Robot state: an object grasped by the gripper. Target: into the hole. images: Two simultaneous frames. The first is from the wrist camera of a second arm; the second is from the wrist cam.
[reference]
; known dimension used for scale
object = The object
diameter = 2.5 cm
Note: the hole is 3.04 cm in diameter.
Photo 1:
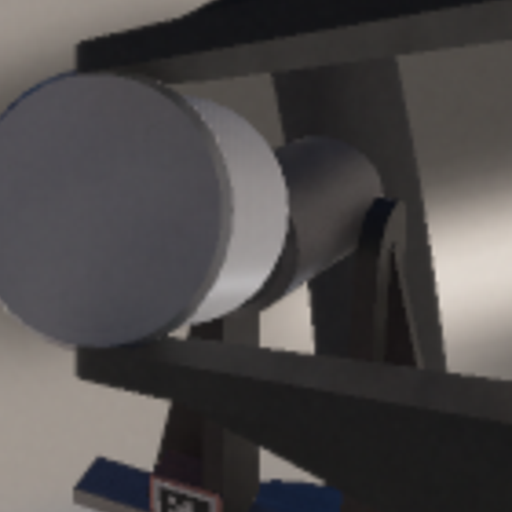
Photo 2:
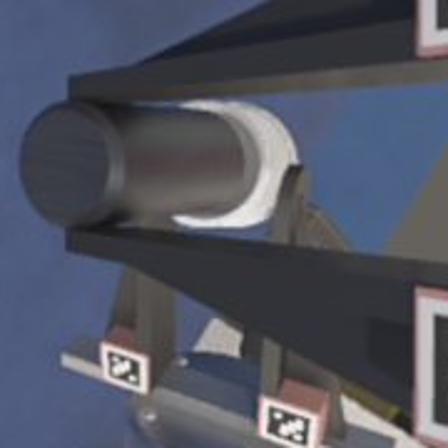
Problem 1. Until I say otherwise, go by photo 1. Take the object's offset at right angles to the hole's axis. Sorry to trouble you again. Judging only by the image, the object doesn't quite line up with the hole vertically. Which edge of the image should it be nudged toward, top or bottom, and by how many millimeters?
Top, 6.3 mm
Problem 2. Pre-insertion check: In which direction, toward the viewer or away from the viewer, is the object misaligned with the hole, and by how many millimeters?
Away from the viewer, 1.9 mm
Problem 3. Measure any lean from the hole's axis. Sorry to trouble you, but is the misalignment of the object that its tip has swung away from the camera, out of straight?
Yes
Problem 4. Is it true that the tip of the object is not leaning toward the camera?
Yes
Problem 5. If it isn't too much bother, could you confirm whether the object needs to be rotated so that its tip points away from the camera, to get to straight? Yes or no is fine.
No
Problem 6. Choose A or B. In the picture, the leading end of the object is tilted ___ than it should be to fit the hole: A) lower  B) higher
A
